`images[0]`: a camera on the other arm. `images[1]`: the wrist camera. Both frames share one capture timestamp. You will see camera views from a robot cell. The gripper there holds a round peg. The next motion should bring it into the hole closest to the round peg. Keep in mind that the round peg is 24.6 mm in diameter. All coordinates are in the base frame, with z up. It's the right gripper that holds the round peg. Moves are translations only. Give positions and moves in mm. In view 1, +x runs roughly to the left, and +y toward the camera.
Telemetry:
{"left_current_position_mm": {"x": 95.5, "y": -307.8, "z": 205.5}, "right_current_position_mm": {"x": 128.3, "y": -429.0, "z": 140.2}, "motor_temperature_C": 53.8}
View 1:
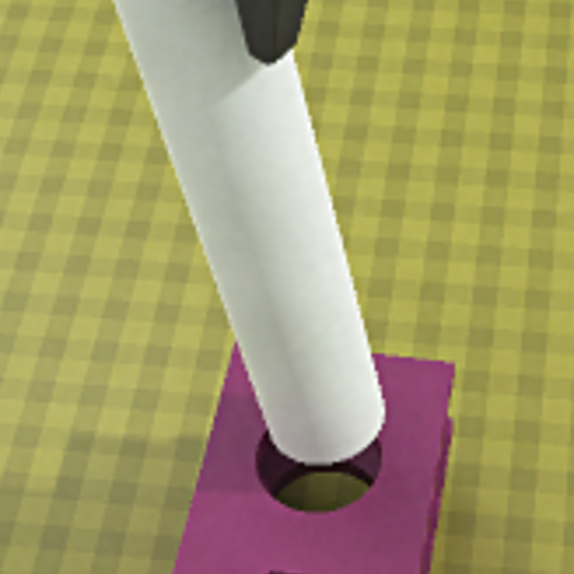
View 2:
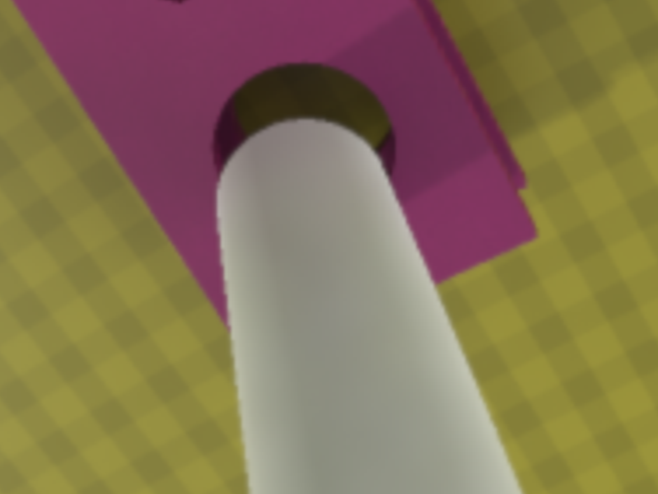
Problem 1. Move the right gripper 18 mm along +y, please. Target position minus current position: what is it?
{"x": 0.0, "y": 18.0, "z": 0.0}
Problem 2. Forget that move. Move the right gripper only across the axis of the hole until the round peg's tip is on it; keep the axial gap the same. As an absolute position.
{"x": 130.8, "y": -425.4, "z": 140.2}
